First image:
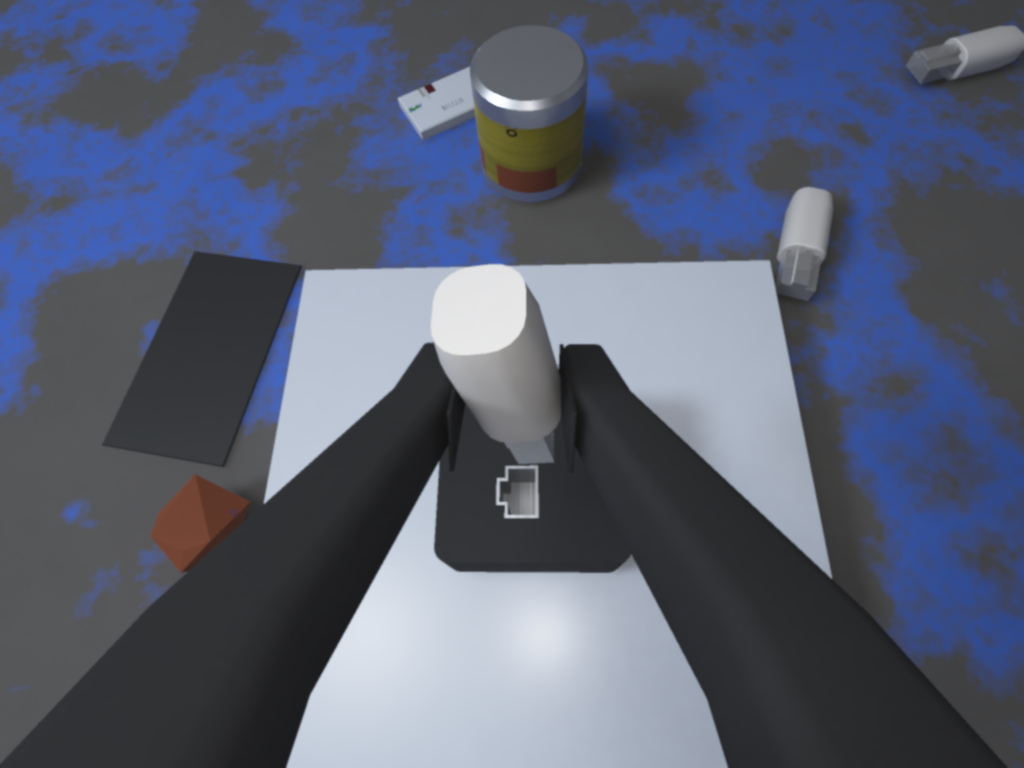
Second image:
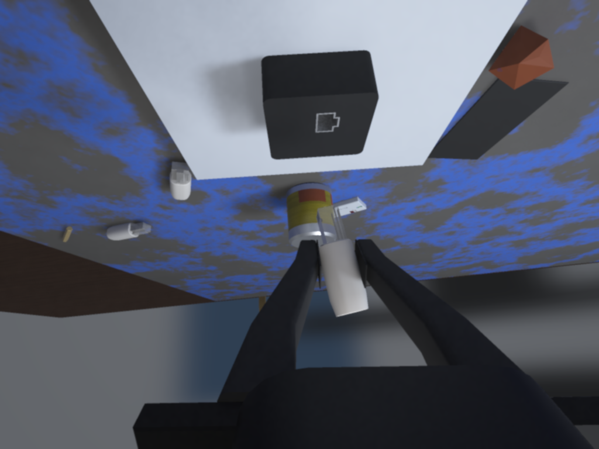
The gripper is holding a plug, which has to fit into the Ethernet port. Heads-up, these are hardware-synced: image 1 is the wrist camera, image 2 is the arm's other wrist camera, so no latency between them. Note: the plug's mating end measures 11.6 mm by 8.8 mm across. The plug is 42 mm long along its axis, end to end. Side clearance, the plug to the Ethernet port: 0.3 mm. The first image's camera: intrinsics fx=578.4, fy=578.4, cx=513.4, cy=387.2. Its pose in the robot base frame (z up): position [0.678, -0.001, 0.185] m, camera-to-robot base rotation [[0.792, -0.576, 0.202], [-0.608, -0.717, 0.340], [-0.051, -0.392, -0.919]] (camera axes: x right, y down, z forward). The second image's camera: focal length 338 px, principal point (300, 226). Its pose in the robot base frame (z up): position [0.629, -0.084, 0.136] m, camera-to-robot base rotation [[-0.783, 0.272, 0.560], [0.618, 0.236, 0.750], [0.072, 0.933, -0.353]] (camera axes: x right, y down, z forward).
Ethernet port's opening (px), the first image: (521, 491)
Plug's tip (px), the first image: (536, 434)
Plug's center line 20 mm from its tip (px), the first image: (514, 387)
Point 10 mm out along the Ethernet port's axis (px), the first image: (520, 482)
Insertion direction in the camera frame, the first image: [0.05, 0.39, 0.92]
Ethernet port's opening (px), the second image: (325, 122)
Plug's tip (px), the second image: (324, 211)
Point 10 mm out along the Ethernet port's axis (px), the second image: (327, 141)
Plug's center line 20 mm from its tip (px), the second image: (336, 256)
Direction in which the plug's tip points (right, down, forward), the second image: [-0.23, -0.93, 0.29]
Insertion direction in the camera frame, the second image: [-0.07, -0.93, 0.35]
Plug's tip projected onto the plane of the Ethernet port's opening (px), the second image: (315, 124)
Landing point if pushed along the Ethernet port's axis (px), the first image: (539, 488)
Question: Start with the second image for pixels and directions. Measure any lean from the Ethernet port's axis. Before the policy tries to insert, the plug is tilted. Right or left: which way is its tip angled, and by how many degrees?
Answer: Left, 9 degrees
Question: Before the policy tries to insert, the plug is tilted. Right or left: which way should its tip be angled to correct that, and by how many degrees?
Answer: Right, 9 degrees
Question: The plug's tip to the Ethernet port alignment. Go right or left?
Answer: Right
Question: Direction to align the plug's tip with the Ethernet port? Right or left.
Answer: Right
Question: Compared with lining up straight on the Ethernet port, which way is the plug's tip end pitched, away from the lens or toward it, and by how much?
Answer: Toward the lens, 5°
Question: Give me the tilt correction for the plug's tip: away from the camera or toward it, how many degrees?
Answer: Away from the camera, 5°
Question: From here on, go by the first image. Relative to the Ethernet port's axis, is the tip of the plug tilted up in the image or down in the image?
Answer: Down
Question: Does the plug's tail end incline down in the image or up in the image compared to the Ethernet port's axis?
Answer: Up
